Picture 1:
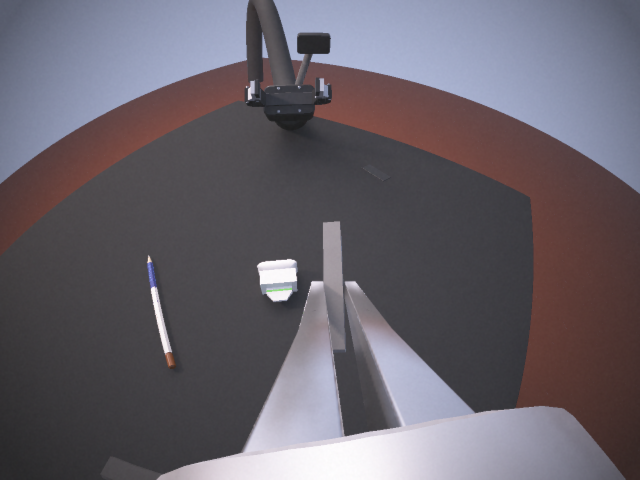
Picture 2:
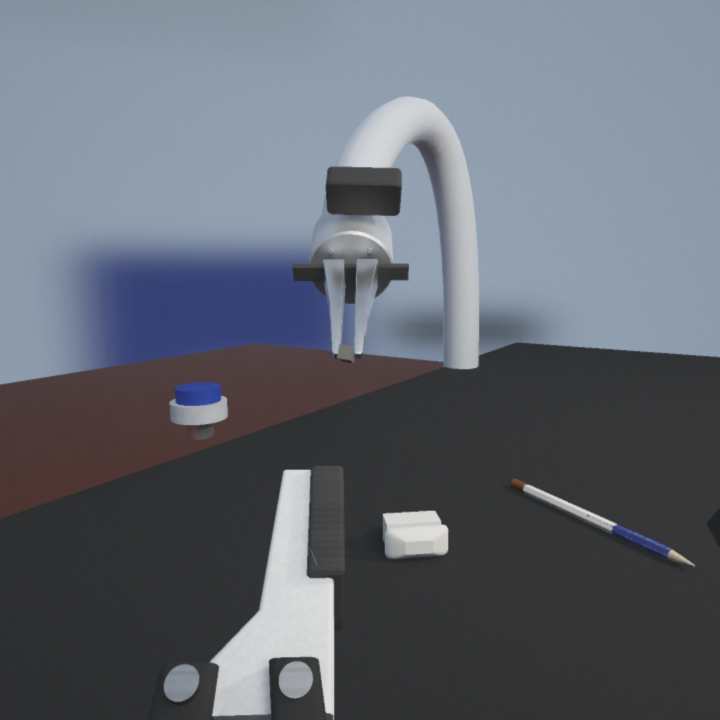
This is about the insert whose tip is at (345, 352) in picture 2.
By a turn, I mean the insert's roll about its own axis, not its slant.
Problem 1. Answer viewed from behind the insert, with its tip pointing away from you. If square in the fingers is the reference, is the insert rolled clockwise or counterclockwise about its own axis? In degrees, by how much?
10° counterclockwise
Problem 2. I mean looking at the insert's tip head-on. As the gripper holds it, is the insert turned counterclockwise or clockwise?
clockwise
